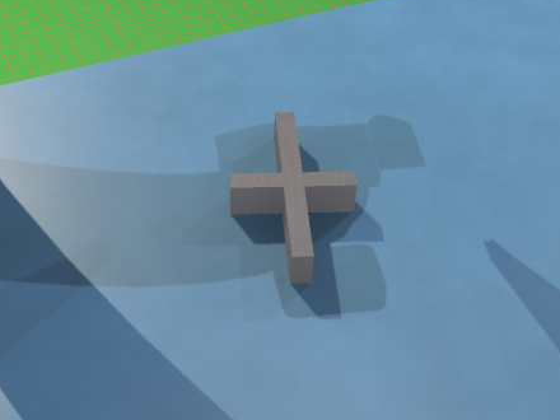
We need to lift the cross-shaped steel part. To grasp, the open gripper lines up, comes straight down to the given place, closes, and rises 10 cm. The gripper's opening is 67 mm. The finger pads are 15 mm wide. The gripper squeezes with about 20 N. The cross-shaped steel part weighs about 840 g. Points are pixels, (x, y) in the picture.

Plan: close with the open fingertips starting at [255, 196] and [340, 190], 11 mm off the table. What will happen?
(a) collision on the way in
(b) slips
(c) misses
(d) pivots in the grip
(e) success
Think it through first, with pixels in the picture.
Way in: a finger hits the cross-shaped steel part at [254, 174].
Answer: a
